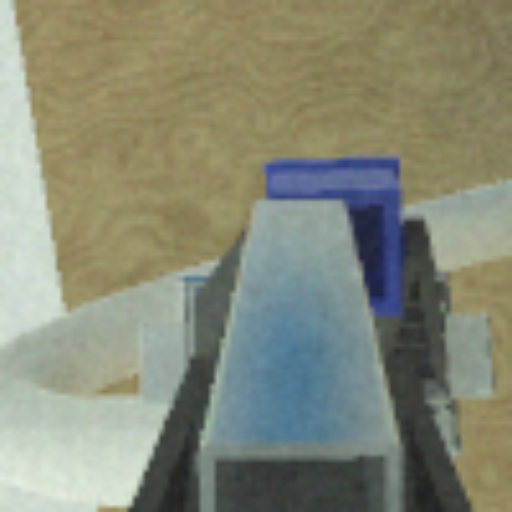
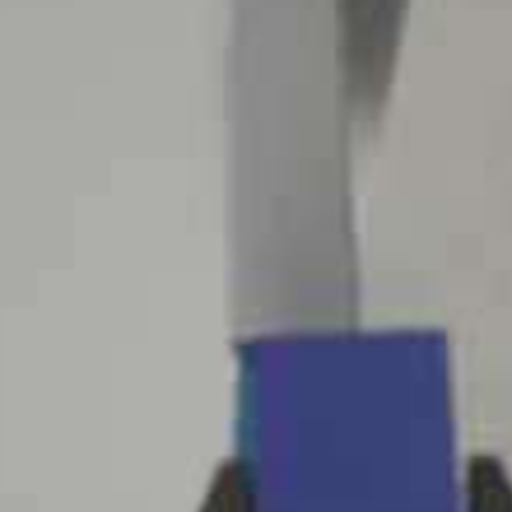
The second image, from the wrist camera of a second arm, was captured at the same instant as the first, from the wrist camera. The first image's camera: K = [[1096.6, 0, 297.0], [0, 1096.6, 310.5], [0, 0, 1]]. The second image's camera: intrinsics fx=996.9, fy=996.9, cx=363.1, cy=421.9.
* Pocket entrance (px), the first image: [337, 254]
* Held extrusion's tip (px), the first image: [300, 245]
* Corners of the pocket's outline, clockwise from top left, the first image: [287, 209], [384, 205], [386, 299], [291, 302]
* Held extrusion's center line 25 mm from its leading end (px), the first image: [300, 285]
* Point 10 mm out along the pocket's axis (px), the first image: [339, 269]
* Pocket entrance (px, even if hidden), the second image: [349, 361]
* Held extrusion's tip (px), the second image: [299, 358]
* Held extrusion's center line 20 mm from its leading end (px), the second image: [293, 206]
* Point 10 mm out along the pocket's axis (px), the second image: [345, 282]
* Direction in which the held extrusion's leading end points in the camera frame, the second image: [0.05, 0.96, -0.26]
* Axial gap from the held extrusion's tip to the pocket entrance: 1 mm
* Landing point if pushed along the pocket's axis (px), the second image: [299, 368]
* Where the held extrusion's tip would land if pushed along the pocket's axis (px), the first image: [300, 244]
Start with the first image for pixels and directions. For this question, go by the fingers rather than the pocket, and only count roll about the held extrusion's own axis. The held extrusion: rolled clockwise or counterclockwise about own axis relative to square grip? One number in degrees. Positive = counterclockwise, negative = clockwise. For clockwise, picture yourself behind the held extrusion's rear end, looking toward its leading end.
0
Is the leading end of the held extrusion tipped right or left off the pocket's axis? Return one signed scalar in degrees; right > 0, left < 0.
0
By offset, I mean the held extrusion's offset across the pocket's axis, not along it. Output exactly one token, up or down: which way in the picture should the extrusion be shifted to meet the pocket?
down
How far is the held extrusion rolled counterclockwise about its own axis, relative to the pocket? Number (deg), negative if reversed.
-2
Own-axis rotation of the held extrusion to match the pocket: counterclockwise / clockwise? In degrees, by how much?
2° counterclockwise
